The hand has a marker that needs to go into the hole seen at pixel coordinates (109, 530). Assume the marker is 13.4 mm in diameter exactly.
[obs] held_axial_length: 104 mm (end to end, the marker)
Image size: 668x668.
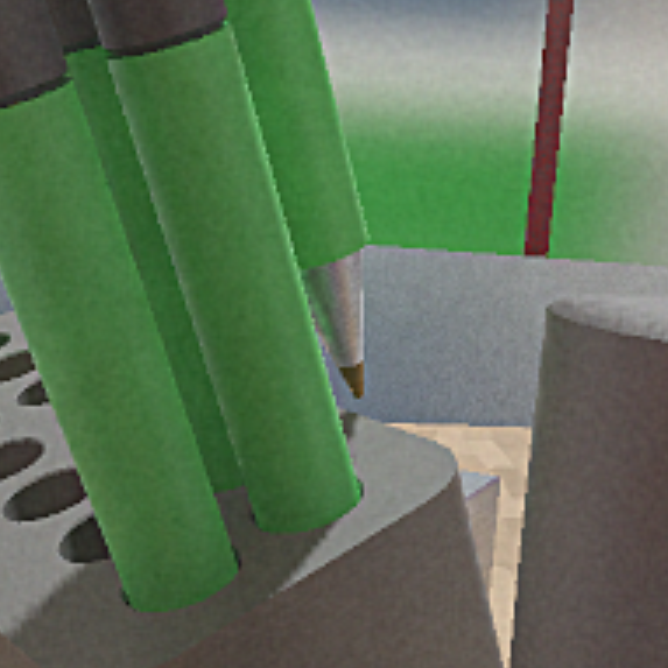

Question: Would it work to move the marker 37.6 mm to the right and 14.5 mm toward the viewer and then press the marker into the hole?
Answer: Not yet. That move goes the wrong way. Move the marker 37.6 mm to the left and 14.5 mm toward the viewer. Then guide it straight in.
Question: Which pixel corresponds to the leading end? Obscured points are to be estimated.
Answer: [358, 396]
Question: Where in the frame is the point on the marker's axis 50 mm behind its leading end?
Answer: [263, 34]
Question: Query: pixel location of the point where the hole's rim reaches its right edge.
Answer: [161, 514]
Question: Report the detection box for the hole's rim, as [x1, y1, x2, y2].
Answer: [57, 502, 161, 561]
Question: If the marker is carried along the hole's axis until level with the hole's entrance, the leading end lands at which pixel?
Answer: [360, 402]
